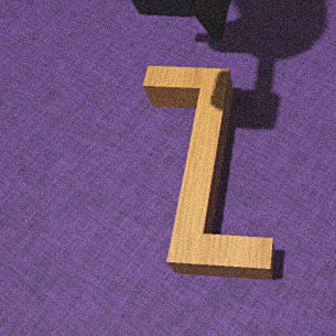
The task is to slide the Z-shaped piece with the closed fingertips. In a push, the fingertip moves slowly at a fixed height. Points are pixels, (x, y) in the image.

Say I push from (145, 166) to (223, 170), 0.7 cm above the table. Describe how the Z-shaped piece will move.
It slides along with almost no turn.

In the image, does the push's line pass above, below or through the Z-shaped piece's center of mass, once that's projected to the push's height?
Through it

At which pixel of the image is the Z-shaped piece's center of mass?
(204, 163)

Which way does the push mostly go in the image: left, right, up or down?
right
